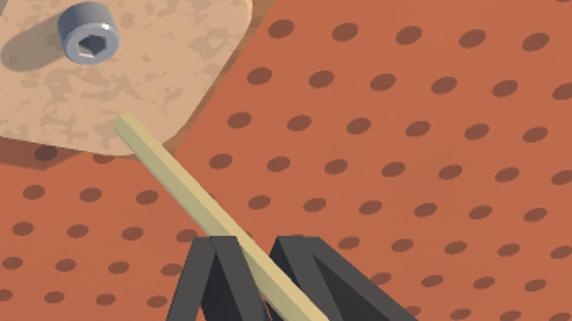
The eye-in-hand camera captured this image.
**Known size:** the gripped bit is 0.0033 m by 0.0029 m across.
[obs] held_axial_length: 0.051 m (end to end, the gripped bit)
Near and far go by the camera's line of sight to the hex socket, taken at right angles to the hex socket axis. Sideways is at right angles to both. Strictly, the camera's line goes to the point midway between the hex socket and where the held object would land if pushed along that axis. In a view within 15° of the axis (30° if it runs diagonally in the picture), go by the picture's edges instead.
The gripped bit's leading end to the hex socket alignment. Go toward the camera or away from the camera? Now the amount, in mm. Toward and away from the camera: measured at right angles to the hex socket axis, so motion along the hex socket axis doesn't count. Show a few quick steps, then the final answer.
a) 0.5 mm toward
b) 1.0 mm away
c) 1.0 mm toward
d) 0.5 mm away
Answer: Tip at [123, 122], hex socket at [92, 46]
Gap along the axis ≈ 15.9 mm
Pushed straight in, it lands at [96, 39]
Its miss has a component of 4.9 px toward the camera
Scale that way ≈ 5.15 px/mm
Offset = 4.9 / 5.15 = 1.0 mm
=> b
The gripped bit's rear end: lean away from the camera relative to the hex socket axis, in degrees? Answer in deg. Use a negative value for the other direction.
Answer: -13
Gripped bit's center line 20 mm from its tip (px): [202, 208]
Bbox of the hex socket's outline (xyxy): [78, 35, 105, 56]
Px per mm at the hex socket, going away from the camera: 5.1
